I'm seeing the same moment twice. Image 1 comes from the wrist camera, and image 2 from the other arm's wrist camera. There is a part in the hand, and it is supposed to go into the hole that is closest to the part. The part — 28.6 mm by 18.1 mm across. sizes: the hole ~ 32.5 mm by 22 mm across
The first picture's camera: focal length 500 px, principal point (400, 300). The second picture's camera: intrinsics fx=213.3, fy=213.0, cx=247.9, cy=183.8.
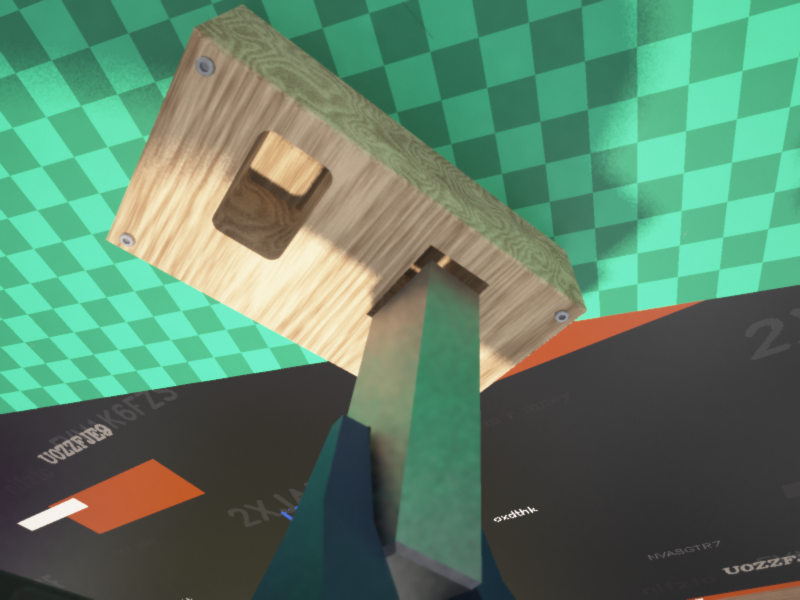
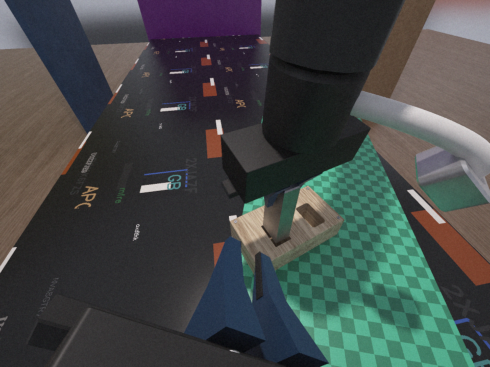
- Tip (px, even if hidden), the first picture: (424, 303)
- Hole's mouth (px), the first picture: (425, 300)
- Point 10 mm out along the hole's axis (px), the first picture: (424, 321)
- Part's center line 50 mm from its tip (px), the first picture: (406, 442)
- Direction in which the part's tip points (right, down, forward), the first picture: [0.12, -0.61, 0.78]
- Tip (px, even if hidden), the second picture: (275, 231)
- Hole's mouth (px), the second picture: (275, 232)
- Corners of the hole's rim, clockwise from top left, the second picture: (260, 226), (275, 218), (291, 238), (275, 247)
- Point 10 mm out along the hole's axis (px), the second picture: (276, 227)
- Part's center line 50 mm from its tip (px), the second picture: (279, 202)
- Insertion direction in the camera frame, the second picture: [0.01, 0.71, 0.71]
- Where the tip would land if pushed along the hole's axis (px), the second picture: (275, 231)
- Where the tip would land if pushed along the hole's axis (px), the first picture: (424, 301)

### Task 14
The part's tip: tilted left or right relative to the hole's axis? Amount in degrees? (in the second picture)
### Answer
0°

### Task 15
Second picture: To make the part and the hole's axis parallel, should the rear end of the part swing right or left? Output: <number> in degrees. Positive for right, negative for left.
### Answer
0

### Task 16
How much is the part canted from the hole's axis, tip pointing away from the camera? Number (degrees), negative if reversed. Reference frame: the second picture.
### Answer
-3

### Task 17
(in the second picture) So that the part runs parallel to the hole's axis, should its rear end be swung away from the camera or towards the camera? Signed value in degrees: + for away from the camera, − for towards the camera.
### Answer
-3

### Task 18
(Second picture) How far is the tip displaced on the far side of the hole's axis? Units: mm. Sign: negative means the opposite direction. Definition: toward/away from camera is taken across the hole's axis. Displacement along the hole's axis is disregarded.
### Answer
0.5

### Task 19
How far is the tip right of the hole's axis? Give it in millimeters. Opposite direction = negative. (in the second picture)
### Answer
-0.6
